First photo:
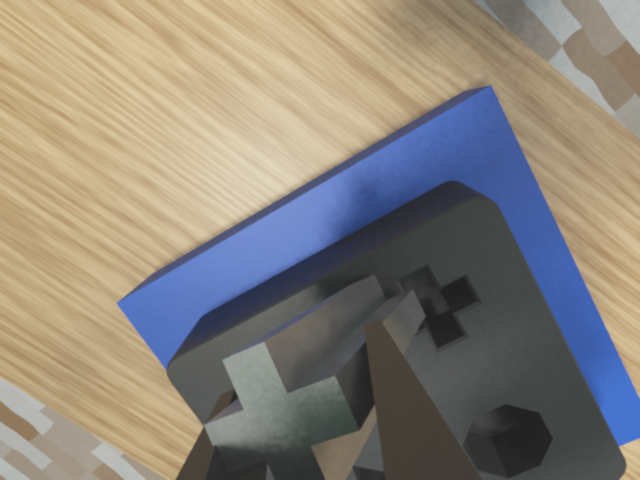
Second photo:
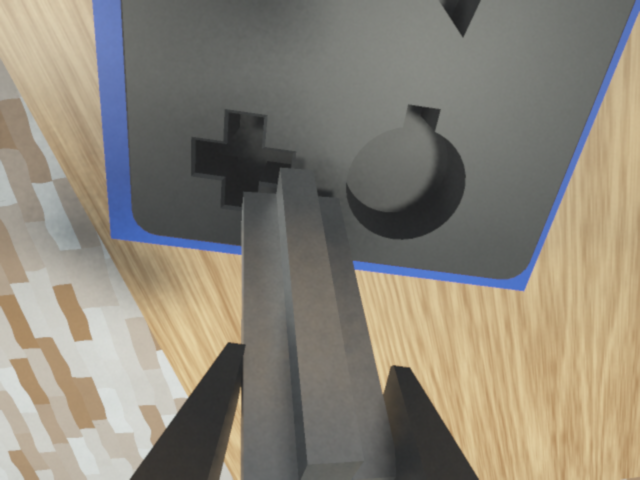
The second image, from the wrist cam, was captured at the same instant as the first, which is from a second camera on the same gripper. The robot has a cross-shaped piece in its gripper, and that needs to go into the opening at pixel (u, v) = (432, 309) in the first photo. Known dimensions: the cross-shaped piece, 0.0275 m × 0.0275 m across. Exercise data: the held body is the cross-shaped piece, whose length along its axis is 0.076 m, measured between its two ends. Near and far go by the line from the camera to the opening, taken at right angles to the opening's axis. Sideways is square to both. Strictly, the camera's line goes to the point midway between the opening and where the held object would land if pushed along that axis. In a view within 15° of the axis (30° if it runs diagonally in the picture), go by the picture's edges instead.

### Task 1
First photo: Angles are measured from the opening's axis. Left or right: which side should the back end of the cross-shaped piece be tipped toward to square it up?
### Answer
Right
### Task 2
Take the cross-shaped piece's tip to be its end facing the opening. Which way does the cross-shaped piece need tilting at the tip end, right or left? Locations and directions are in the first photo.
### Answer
Left
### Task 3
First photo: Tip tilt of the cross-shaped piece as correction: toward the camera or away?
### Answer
As correction, the tip should be tilted 16° toward the camera.
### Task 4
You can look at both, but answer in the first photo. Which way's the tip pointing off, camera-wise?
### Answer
Away from the camera.
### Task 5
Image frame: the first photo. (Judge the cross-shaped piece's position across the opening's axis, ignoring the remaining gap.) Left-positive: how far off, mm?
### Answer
17.0 mm
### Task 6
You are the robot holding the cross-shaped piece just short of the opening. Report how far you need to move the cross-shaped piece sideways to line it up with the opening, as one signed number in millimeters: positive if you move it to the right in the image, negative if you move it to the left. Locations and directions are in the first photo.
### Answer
+17.0 mm
